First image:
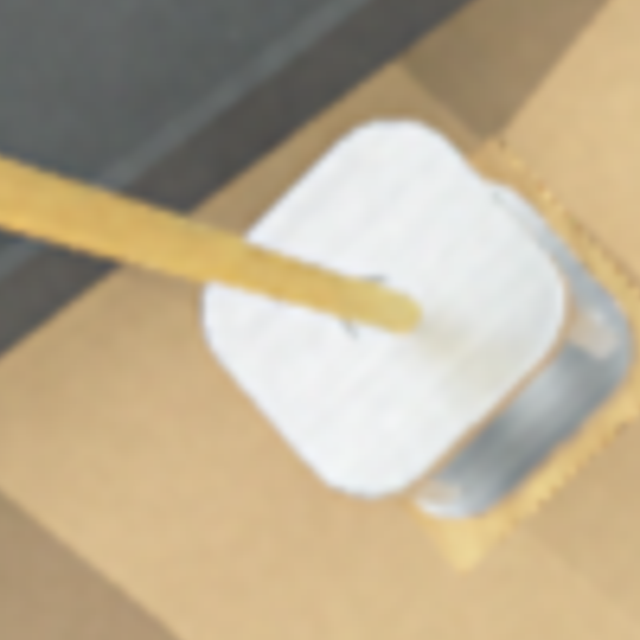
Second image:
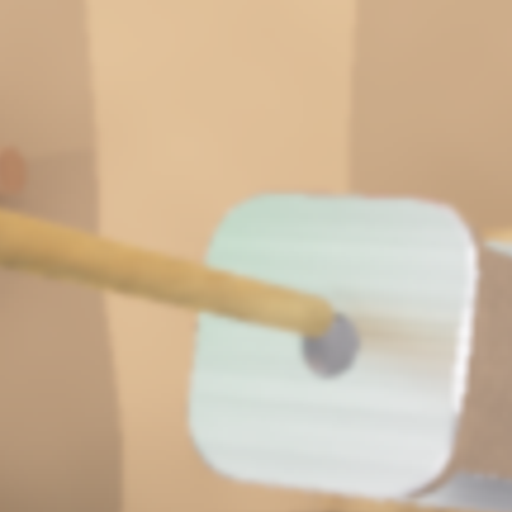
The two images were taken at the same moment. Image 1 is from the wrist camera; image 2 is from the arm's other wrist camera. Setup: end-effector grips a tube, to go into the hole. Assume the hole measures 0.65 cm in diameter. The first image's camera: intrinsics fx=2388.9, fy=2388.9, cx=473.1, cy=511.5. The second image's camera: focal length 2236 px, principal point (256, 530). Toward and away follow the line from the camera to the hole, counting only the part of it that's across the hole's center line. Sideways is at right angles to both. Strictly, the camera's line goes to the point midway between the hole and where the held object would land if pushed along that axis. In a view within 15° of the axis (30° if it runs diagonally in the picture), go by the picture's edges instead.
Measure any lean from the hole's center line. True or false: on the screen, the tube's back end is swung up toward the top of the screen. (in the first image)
False
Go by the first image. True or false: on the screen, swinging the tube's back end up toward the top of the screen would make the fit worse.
False
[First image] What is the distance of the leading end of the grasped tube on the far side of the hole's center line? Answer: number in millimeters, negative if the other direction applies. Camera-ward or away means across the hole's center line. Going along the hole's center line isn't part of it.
-3.1
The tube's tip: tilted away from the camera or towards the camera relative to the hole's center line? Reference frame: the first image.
Towards
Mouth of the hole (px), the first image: (370, 308)
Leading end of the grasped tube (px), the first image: (401, 314)
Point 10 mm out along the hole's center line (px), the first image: (334, 291)
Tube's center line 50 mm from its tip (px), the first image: (151, 237)
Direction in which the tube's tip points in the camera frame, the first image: [0.34, 0.03, 0.94]
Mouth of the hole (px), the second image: (330, 345)
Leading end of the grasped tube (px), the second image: (314, 316)
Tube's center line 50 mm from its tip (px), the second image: (44, 249)
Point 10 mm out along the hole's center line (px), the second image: (279, 332)
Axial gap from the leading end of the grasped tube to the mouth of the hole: 0.3 mm
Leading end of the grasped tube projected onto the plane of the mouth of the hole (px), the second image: (316, 317)
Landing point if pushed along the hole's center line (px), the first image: (402, 314)
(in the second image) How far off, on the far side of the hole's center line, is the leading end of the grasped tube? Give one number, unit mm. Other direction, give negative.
+2.3
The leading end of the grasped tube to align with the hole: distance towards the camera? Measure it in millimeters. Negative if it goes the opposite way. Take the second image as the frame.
+2.3
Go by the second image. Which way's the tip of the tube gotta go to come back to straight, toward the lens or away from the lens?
Toward
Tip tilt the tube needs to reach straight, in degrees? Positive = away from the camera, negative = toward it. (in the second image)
-4°
